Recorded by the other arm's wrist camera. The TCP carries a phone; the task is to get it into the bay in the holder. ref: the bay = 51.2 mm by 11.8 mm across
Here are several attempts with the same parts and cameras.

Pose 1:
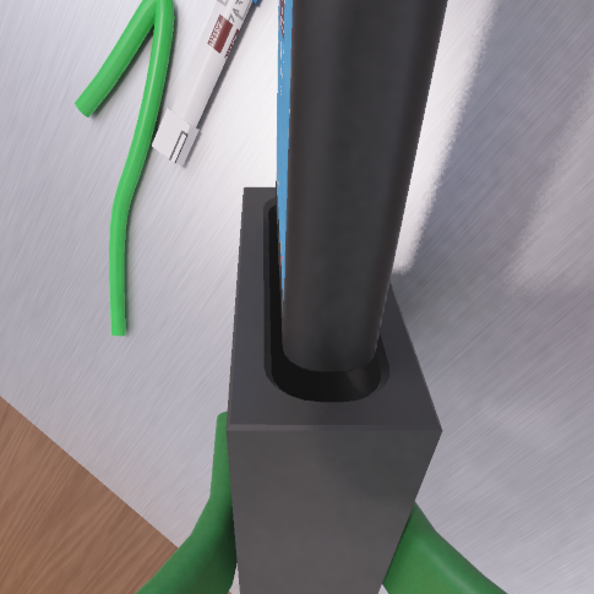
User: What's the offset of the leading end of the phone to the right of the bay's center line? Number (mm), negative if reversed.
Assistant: 0.0
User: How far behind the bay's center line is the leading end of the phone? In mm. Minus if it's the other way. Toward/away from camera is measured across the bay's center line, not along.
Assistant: 0.0

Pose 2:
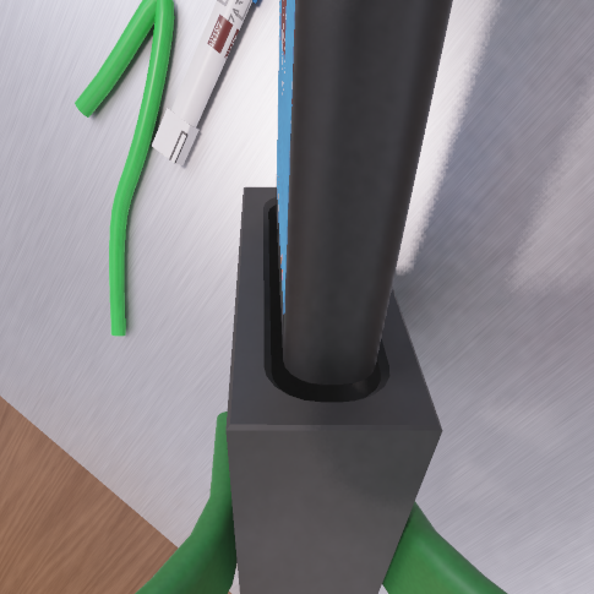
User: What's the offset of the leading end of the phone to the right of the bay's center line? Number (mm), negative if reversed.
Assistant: +0.1
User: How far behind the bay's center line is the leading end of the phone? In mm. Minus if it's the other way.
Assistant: -0.9

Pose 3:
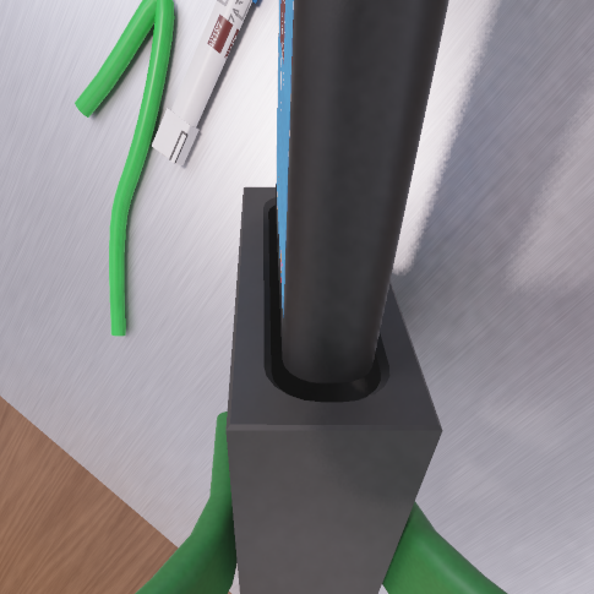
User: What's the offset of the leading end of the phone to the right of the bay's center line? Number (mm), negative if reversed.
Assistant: 0.0
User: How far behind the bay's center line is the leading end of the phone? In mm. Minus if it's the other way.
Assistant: 0.0

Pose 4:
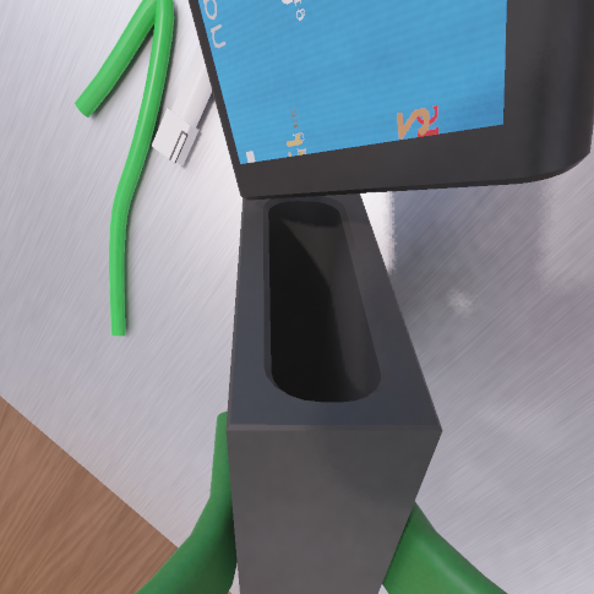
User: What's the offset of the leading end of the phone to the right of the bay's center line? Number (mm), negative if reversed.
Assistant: +6.2
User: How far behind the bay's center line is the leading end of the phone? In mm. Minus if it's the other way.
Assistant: +4.9

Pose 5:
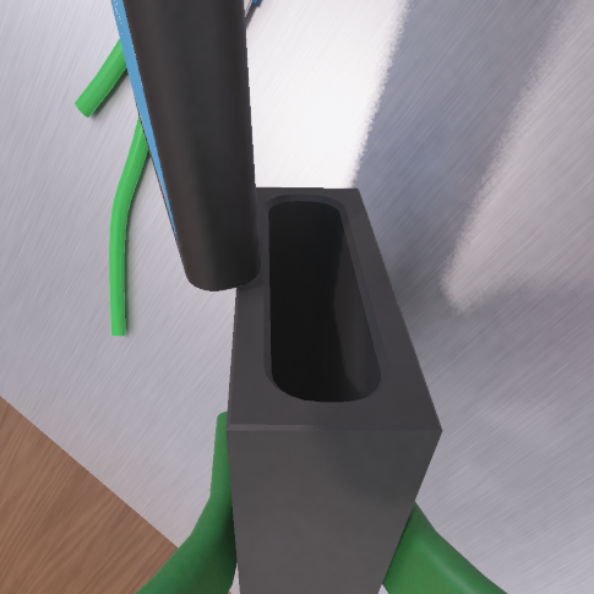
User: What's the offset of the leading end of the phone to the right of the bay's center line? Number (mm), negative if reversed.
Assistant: -16.8
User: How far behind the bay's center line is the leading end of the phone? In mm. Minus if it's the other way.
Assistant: +16.2

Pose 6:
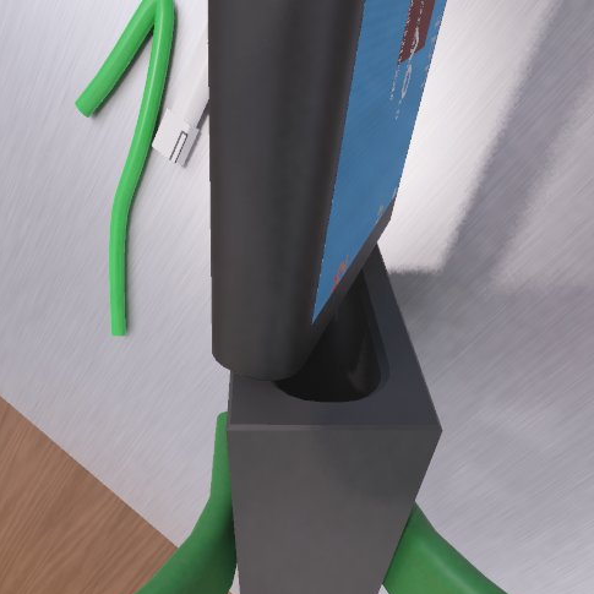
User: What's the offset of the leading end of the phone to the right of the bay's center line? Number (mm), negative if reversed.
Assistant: +0.9
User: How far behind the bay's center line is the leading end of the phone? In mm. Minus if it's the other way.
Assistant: -2.7

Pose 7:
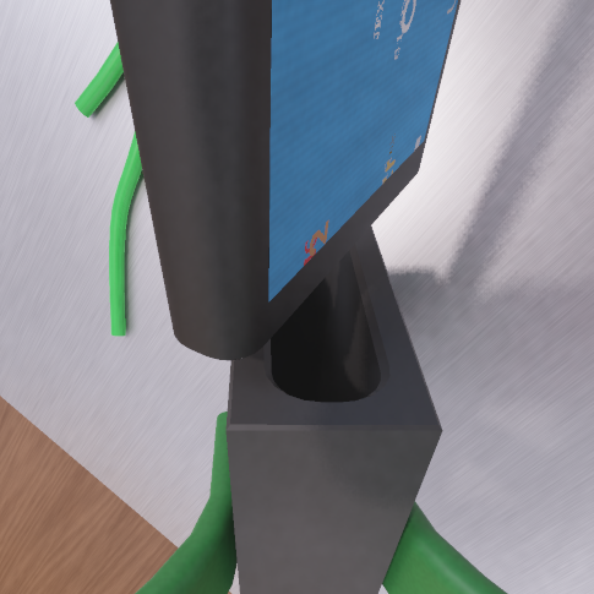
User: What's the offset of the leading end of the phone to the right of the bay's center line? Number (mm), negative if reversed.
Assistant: +0.2
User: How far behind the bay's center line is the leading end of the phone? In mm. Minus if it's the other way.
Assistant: -4.1

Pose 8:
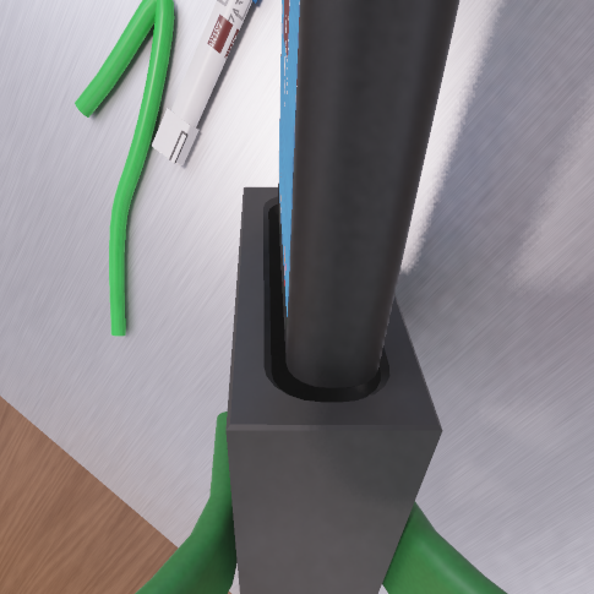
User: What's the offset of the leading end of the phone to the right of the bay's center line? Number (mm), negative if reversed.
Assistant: +0.5
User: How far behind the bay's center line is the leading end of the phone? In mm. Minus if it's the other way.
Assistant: -1.0
